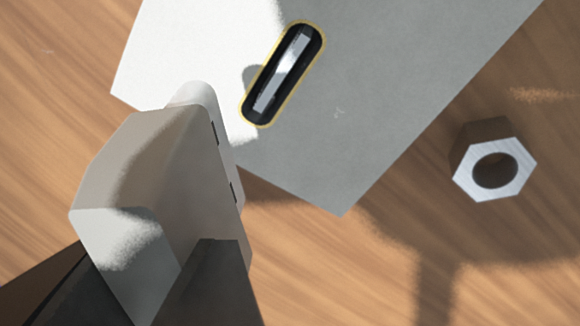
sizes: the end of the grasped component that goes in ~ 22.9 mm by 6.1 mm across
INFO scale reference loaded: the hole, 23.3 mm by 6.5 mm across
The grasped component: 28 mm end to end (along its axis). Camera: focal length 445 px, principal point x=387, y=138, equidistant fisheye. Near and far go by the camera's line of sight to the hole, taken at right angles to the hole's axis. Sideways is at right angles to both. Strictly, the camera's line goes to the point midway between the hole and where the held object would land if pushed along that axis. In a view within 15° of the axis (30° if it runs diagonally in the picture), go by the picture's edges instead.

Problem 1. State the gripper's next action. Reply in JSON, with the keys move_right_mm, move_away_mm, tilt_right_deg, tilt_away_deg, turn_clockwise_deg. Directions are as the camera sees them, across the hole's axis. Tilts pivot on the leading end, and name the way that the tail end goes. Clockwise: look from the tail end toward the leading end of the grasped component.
{"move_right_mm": 5.0, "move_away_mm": -5.9, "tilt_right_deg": -1, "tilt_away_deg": 6, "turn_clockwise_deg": 40}

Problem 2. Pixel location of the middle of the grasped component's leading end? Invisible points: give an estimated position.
x=212, y=149

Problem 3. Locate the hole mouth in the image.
x=278, y=77

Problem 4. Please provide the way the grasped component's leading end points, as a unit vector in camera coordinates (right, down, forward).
[-0.08, -0.50, 0.86]

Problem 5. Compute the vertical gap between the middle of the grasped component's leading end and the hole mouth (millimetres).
18 mm

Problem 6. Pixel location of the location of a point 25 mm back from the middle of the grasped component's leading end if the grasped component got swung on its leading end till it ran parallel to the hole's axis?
x=154, y=283

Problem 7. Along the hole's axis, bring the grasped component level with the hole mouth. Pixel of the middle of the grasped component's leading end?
x=242, y=90
